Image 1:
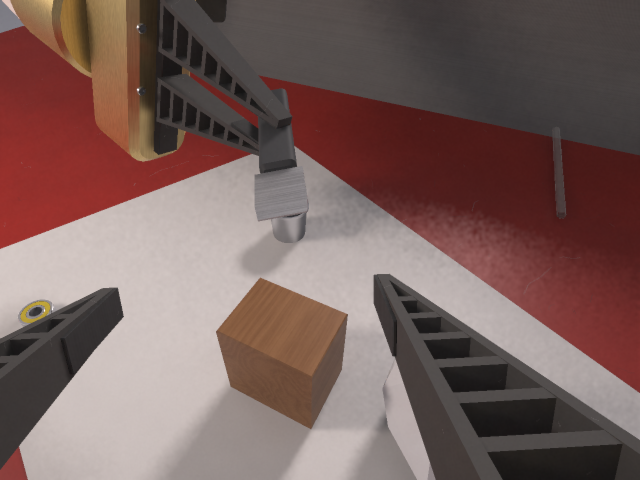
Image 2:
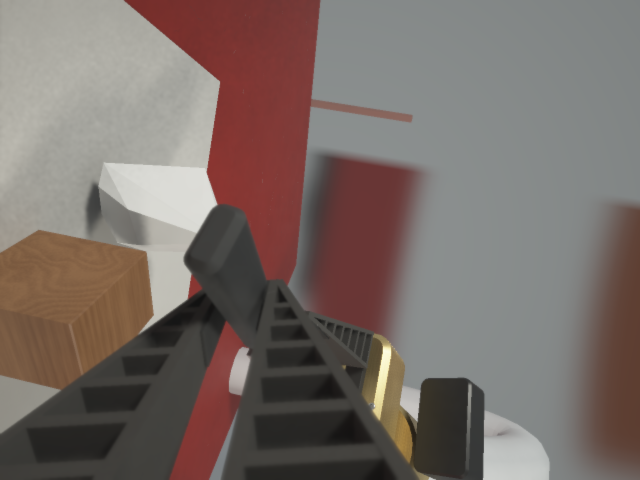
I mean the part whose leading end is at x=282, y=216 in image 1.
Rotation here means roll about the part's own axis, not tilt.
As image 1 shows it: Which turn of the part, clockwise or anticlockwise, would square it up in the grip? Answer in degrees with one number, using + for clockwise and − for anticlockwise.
24

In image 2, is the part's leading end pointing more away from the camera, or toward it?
away

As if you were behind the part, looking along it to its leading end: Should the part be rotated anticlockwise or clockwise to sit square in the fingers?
anticlockwise
